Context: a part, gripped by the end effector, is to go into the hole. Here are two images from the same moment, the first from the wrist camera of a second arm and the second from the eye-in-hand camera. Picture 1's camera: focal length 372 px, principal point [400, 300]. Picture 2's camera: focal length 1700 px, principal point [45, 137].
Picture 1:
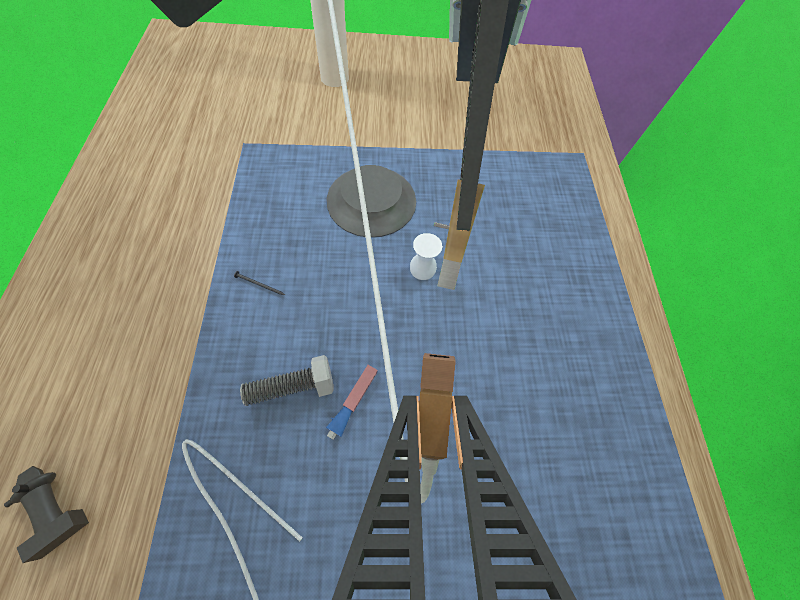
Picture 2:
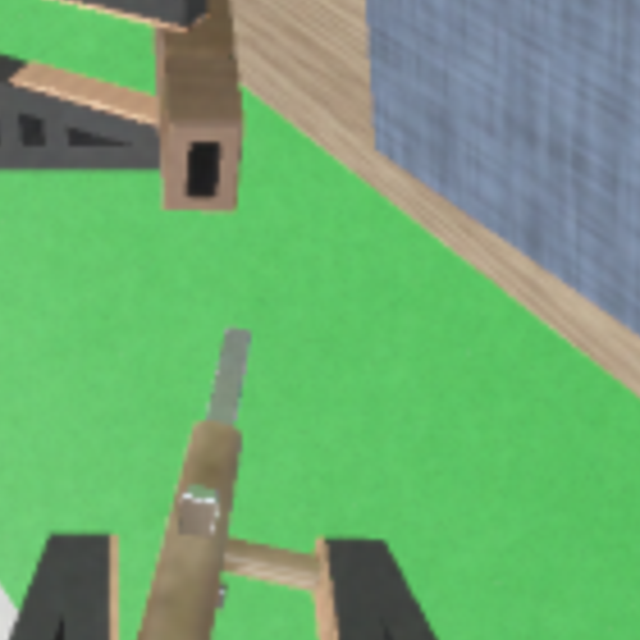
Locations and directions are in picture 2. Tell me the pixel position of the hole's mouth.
[203, 169]
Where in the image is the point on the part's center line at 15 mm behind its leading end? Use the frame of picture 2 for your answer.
[206, 492]
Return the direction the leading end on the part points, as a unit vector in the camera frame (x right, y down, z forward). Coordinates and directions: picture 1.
[-0.19, 0.94, 0.29]
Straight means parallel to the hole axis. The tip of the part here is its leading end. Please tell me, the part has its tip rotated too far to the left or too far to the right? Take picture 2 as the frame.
Too far to the right.
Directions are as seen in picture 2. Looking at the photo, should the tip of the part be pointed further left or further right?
It should be pointed further left.
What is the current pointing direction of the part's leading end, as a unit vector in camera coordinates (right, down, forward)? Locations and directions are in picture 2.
[0.24, -0.70, 0.68]
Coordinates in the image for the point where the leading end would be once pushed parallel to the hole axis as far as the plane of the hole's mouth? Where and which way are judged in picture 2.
[218, 171]
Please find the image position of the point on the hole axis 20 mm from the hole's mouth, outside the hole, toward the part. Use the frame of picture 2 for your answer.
[215, 308]
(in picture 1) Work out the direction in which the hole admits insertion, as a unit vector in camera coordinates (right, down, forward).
[-0.08, 0.99, 0.06]
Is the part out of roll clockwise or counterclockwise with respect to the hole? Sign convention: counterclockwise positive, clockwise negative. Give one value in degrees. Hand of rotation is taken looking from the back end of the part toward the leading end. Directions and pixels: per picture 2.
-1
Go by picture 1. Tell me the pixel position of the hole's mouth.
[439, 356]
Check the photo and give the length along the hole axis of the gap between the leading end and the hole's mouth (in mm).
24.9
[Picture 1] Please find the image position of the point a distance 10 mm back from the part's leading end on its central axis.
[452, 260]
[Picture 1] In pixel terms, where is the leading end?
[445, 287]
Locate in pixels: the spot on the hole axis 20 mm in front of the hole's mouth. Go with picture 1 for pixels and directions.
[444, 301]
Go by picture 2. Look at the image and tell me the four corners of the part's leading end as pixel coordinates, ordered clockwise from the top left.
[226, 324], [252, 329], [245, 373], [220, 368]
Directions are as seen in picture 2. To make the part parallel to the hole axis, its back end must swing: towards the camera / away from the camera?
Towards
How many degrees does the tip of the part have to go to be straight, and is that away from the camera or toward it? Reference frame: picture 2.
6°, away from the camera
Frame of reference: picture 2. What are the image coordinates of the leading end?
[236, 349]
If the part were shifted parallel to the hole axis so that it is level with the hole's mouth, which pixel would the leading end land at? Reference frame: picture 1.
[439, 355]
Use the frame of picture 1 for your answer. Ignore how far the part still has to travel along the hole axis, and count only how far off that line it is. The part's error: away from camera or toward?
Away from the camera.
